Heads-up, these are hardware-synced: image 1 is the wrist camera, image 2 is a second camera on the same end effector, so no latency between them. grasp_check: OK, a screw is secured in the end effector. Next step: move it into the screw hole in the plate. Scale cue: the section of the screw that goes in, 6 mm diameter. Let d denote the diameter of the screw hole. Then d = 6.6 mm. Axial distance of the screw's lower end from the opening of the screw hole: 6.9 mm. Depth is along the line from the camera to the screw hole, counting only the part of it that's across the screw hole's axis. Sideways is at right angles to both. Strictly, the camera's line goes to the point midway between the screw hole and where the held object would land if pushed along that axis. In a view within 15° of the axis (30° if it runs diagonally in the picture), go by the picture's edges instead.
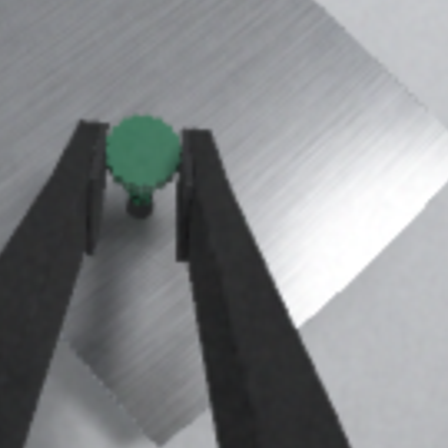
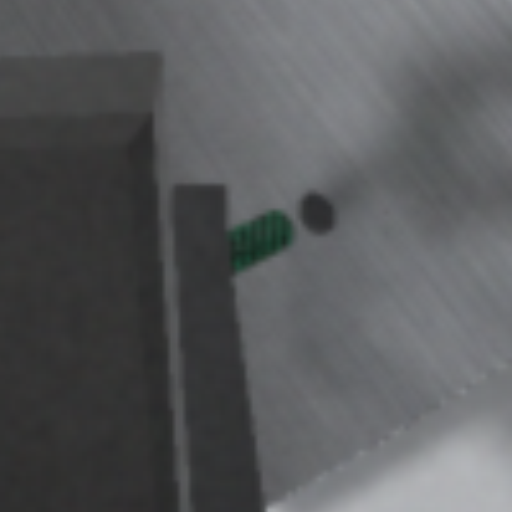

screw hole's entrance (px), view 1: (139, 205)
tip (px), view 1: (140, 193)
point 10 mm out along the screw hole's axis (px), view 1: (139, 195)
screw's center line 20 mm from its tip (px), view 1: (142, 166)
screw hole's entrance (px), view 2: (316, 214)
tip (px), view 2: (280, 228)
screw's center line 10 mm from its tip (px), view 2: (232, 252)
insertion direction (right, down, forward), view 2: [0.65, -0.17, 0.74]
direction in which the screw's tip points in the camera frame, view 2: [0.67, -0.15, 0.72]
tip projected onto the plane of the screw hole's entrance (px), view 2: (309, 212)
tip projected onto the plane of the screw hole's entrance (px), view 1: (140, 200)

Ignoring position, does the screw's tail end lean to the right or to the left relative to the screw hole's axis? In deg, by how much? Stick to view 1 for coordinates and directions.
1° right
